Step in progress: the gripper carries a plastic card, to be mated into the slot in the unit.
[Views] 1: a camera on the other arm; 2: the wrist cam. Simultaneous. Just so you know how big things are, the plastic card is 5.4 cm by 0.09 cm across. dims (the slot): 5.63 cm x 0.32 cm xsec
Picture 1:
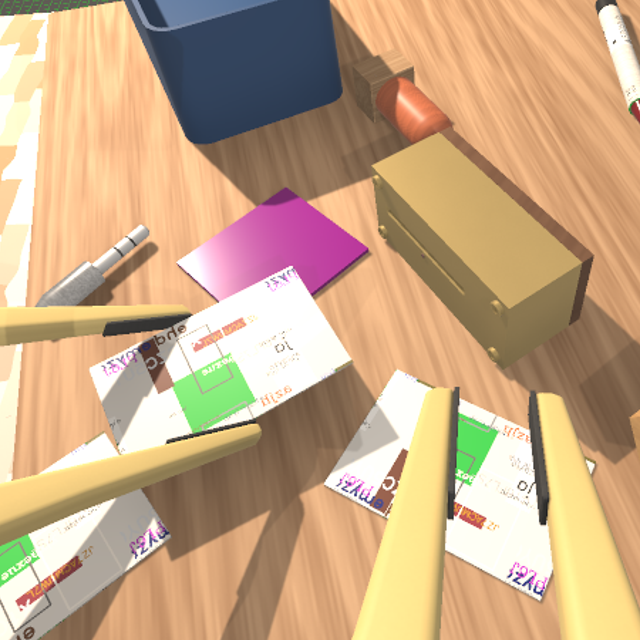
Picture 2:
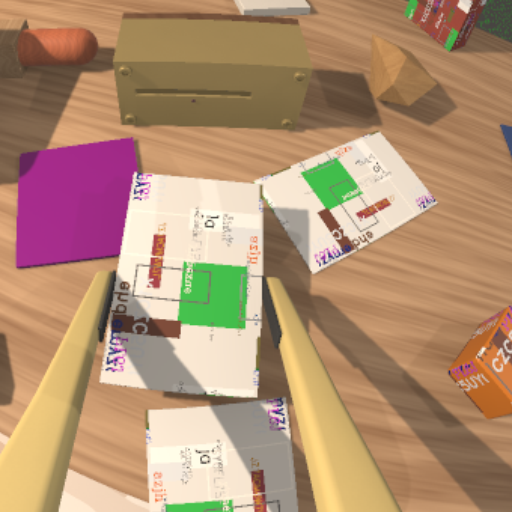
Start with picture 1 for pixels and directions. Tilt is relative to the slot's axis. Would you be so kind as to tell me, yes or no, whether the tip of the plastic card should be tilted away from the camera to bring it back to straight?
Yes
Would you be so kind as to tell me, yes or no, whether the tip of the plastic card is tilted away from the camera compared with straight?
No
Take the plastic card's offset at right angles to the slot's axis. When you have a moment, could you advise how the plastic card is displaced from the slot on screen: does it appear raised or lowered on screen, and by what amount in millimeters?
Lowered, 2.2 mm
